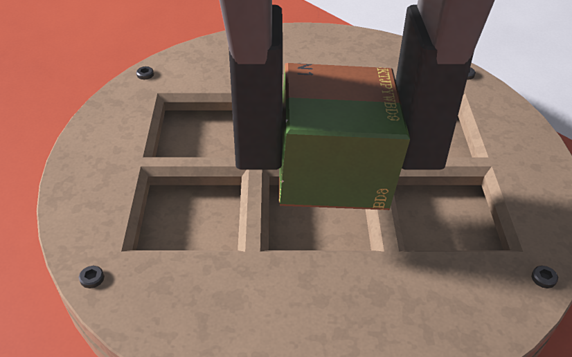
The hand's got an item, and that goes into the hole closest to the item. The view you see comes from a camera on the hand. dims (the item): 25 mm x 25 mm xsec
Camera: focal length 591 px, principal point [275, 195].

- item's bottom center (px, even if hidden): [330, 172]
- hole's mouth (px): [319, 206]
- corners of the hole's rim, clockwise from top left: [269, 171], [363, 171], [374, 245], [268, 245]
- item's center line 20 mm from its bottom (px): [342, 105]
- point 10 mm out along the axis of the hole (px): [321, 178]
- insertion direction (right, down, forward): [0.00, 0.69, 0.72]
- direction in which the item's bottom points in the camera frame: [-0.06, 0.69, 0.72]
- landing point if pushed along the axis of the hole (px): [327, 210]

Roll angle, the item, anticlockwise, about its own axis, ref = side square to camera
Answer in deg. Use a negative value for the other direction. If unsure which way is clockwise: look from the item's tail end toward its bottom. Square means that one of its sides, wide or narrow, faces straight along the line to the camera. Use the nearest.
10

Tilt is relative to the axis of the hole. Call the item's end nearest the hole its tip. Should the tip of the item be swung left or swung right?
It should be swung right.

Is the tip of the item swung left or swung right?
It's swung left.

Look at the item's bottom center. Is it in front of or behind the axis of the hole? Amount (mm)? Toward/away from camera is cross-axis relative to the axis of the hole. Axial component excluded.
in front, 1.2 mm

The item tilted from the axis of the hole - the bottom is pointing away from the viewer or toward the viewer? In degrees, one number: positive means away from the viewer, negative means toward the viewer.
-1

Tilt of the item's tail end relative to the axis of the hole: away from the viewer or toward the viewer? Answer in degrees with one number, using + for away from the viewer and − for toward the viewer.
1

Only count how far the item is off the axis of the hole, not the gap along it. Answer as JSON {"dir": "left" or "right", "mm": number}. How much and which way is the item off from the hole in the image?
{"dir": "right", "mm": 2.2}
